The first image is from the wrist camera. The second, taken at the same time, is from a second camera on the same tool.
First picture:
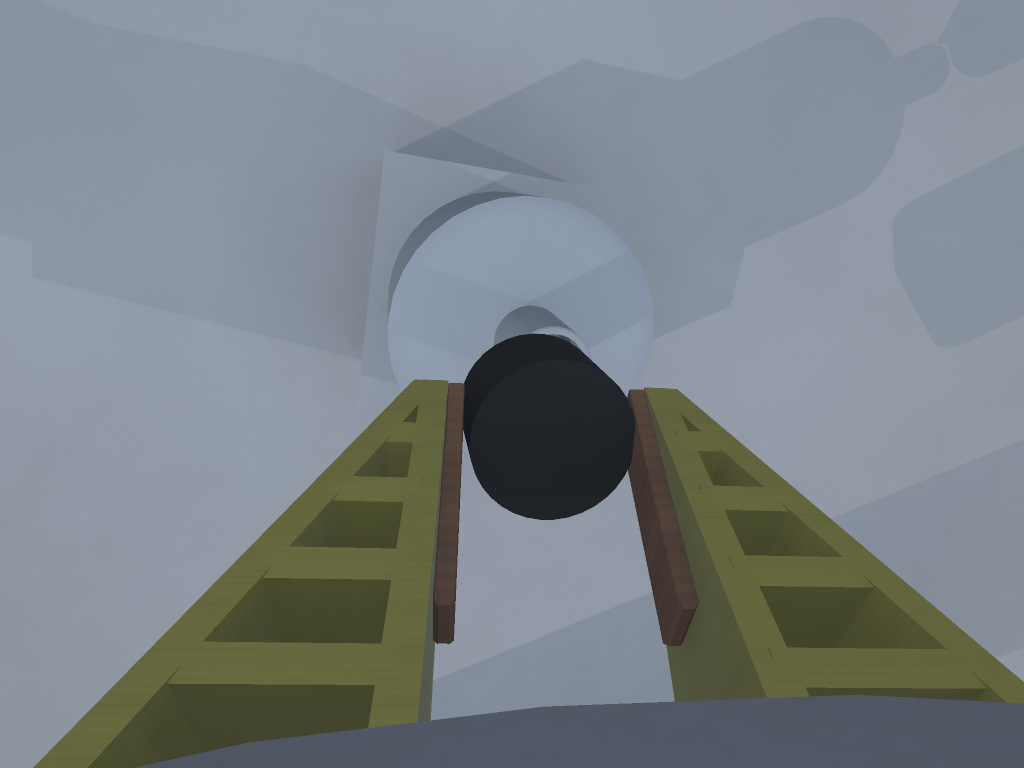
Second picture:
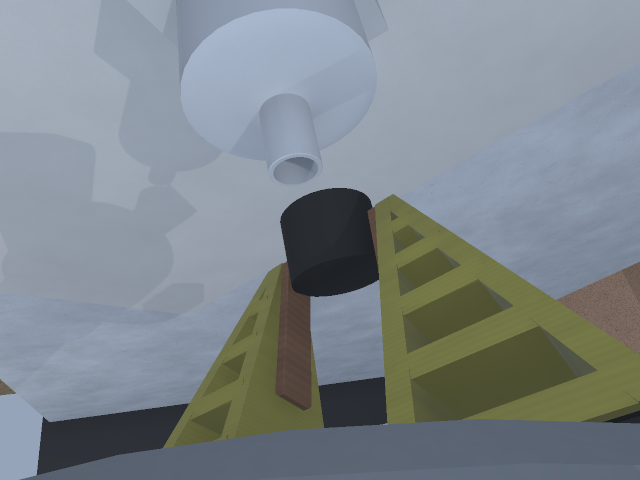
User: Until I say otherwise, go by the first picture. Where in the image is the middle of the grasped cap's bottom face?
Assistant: [532, 404]

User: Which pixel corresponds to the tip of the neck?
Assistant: [551, 367]

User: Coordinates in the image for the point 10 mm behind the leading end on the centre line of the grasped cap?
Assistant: [548, 432]

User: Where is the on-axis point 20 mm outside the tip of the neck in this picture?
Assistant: [590, 413]

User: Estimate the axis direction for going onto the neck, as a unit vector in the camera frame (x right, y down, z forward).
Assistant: [-0.17, -0.29, 0.94]

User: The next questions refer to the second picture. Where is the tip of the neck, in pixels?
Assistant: [295, 171]

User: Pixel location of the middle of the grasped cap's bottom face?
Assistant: [325, 213]

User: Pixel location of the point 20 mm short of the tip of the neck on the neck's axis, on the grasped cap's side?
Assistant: [312, 257]

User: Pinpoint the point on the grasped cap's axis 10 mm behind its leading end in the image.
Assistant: [337, 261]

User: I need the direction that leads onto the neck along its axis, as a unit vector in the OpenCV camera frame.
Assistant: [-0.18, -0.88, 0.45]

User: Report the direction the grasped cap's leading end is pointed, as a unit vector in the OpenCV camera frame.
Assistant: [-0.20, -0.87, 0.45]

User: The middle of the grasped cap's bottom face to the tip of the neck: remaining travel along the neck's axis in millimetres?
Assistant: 13 mm

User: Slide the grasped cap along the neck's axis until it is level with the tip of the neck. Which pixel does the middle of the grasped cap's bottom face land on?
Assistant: [313, 157]

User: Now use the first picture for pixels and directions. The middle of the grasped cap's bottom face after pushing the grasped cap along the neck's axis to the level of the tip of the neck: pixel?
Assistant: [513, 374]

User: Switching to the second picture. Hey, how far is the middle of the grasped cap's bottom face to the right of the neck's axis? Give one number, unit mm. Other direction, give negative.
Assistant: +4

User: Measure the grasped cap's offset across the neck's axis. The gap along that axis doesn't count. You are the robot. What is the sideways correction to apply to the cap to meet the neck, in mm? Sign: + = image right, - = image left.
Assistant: -4 mm

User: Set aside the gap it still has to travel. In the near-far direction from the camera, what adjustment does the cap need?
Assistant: Move it farther from the camera.

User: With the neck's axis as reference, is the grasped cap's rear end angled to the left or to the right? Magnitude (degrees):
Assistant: right, 1°

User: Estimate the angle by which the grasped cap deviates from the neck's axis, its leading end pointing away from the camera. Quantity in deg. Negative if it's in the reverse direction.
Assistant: 0
